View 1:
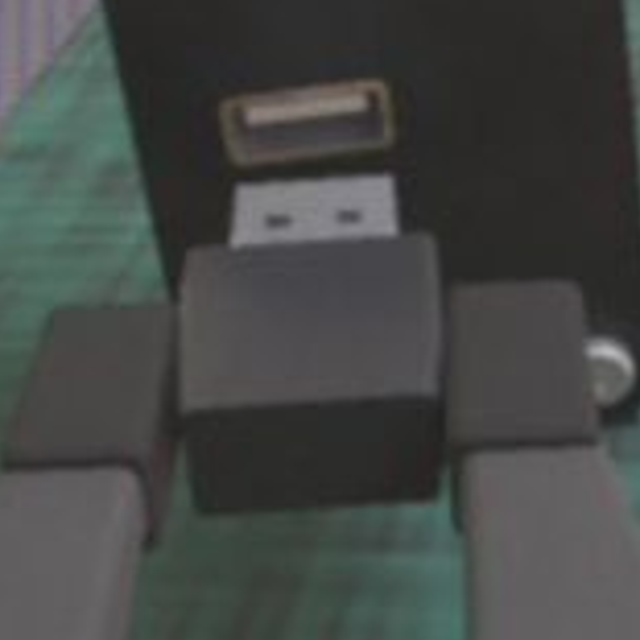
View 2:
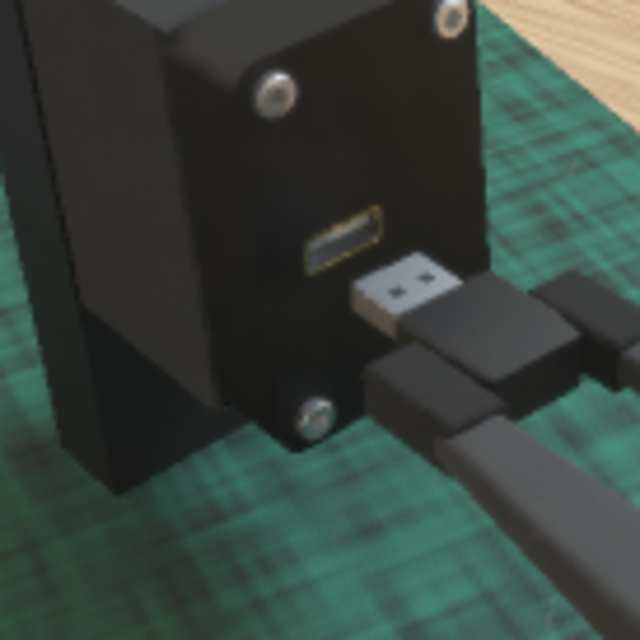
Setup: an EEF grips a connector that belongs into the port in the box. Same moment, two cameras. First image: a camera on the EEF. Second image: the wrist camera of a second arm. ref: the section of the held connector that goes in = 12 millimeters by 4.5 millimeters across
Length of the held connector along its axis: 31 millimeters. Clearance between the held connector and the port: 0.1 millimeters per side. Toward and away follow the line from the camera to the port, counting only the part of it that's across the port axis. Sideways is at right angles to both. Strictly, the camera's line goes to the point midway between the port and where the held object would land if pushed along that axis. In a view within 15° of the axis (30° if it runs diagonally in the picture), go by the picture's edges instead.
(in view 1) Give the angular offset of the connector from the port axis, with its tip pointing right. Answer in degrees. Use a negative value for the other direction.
-2
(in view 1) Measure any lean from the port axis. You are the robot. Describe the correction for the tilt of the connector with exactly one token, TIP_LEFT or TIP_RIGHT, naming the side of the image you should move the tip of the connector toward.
TIP_RIGHT
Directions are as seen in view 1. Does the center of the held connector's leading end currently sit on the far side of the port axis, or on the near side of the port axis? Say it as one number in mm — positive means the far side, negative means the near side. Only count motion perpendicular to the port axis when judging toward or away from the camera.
2.7
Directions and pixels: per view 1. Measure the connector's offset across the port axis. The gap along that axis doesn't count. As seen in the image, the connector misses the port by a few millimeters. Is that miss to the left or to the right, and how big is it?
To the right, 1.1 mm
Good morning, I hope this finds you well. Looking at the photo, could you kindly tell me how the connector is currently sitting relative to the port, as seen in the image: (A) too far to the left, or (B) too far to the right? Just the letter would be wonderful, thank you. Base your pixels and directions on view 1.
B
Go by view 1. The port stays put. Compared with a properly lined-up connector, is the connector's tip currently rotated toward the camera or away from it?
The tip is rotated 2° toward the camera.
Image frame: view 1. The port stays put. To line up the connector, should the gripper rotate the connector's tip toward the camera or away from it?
Rotate the tip 2° away from the camera.
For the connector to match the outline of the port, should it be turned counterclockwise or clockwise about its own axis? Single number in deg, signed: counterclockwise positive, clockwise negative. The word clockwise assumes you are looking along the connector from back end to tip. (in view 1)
4
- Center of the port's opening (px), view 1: (307, 123)
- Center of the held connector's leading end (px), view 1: (316, 204)
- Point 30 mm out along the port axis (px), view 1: (291, 329)
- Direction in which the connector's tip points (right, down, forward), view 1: [-0.03, -0.48, 0.88]
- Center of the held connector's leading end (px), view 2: (384, 280)
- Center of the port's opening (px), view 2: (343, 240)
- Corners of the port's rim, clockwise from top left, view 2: (306, 244), (376, 208), (378, 236), (309, 272)
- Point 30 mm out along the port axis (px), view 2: (483, 334)
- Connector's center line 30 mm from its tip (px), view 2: (534, 383)
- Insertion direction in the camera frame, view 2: [-0.65, -0.38, 0.66]
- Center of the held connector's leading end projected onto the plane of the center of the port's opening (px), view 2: (347, 255)
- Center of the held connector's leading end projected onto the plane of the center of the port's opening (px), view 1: (319, 153)
